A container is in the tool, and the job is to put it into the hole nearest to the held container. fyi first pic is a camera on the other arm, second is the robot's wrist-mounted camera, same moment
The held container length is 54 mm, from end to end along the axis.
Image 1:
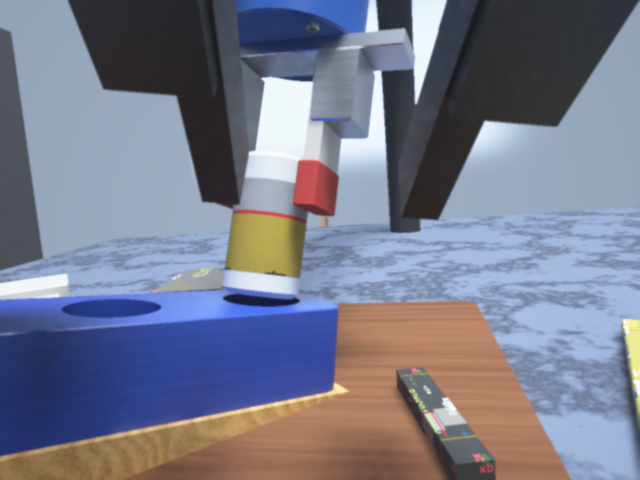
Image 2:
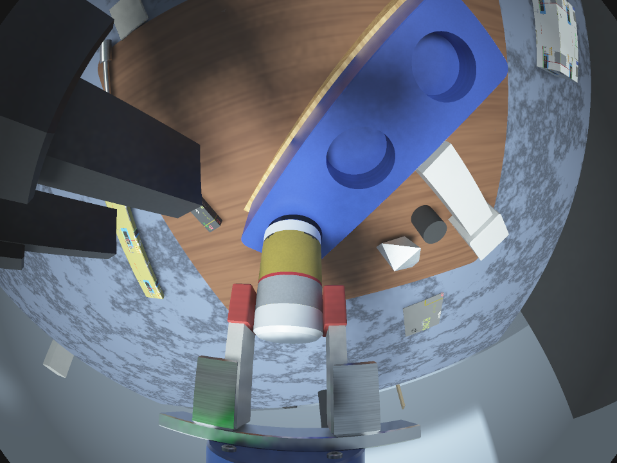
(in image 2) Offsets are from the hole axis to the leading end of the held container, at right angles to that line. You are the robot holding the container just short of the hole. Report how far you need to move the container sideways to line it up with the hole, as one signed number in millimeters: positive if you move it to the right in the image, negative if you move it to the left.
+0.9 mm

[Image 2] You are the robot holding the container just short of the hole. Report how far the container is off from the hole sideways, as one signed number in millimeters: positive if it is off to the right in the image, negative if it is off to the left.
-0.9 mm

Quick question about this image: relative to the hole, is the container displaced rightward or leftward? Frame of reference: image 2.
It's displaced leftward.

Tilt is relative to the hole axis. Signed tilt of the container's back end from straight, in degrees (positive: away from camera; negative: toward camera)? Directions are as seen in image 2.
+9°

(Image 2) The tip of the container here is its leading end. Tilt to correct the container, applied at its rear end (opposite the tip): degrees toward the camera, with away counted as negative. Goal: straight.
9°

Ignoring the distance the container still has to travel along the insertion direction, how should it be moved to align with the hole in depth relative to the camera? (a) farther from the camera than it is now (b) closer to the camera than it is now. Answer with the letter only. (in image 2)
a
